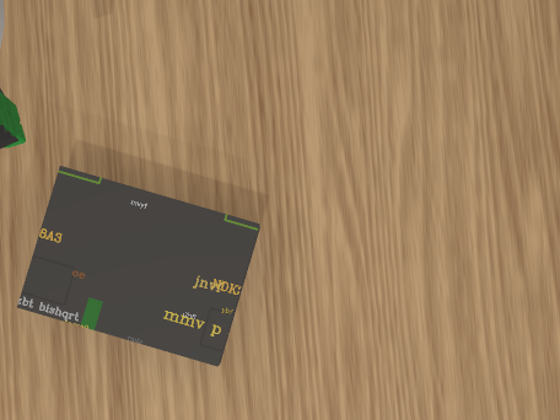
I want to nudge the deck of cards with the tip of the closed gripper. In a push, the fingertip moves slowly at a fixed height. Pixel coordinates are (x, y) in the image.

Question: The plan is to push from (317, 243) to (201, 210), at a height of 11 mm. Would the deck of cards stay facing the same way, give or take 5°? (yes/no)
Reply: no
